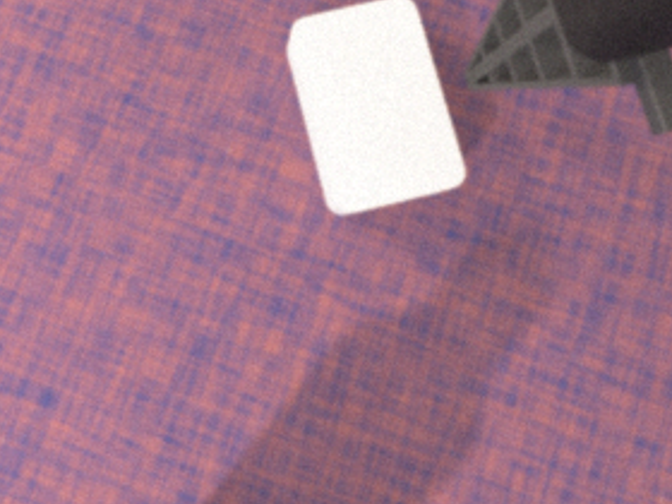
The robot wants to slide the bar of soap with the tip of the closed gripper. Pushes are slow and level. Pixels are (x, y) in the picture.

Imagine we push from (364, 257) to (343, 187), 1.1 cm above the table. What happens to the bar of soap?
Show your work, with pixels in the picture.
In the picture, it goes mostly up.
The center of mass is at (370, 107).
The push's line passes left of the center of mass.
Pushing up, left of the center of mass, turns it clockwise.
Answer: It slides, and turns clockwise by about 10° (seen from above).
